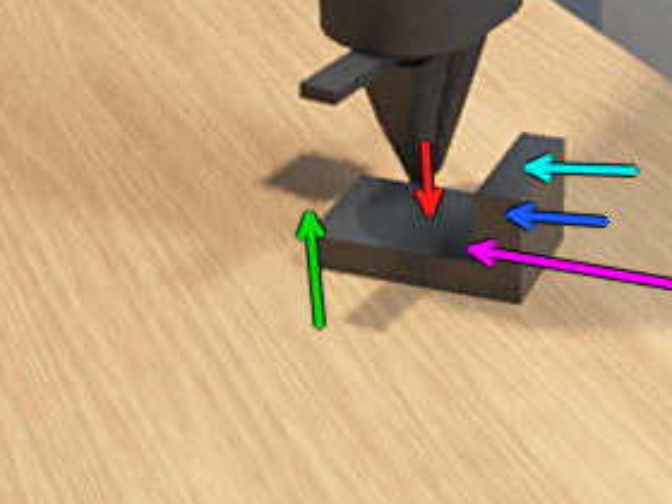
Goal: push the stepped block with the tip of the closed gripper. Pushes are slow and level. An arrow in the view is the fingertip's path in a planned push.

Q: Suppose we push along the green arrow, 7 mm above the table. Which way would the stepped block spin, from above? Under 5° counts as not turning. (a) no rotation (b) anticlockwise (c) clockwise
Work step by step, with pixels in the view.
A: The push goes from [319, 325] to [309, 215].
In the view, it goes mostly up.
The center of mass is at [461, 226]. Projected to the push's height, it's at [461, 238].
The push's line passes left of the center of mass.
Pushing up, left of the center of mass, turns it clockwise.
Answer: c
